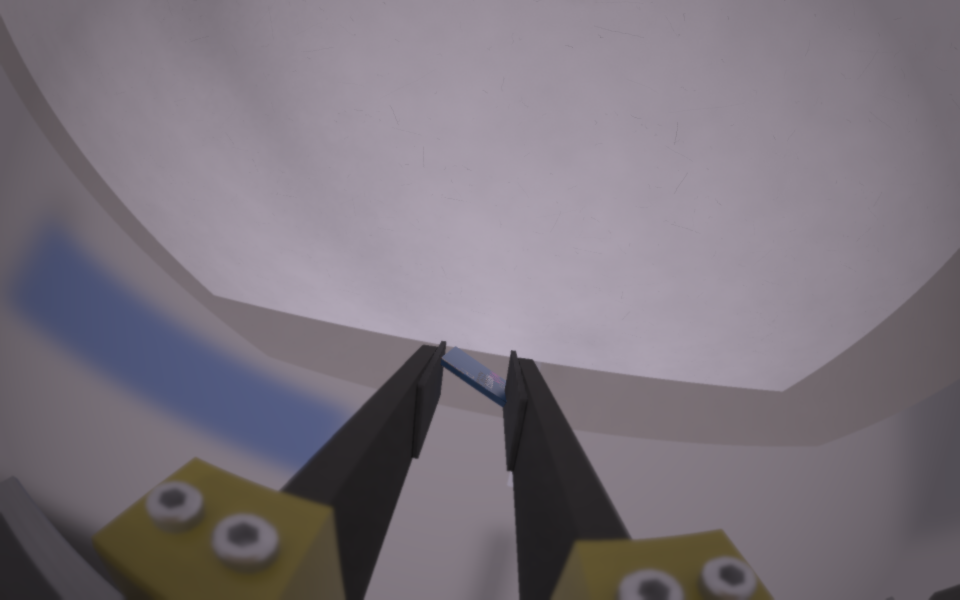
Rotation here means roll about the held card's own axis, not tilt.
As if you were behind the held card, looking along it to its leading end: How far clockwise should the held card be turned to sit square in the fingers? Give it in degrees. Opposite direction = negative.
-27
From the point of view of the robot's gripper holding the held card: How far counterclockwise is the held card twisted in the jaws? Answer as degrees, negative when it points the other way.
-27
